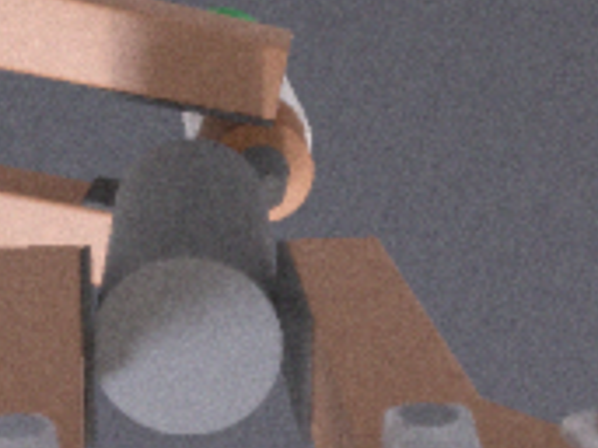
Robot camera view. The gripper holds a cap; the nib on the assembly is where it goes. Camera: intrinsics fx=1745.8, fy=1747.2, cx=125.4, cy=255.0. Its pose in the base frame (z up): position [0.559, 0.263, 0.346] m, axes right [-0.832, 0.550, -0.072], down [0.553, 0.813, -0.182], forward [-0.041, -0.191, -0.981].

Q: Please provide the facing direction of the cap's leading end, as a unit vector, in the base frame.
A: [-0.26, -0.42, -0.87]
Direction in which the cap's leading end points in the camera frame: [0.05, -0.33, 0.94]
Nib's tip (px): [267, 192]
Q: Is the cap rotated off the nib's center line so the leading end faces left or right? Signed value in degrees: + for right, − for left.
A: +4
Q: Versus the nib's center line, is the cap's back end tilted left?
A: Yes
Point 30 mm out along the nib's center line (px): [294, 269]
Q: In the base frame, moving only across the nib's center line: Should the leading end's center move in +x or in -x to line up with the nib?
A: -x
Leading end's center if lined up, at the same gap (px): [272, 207]
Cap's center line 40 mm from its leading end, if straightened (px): [214, 326]
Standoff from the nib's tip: 6.5 mm
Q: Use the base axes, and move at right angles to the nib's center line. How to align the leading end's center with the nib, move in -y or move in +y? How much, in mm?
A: +y, 5.2 mm
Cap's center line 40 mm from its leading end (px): [187, 327]
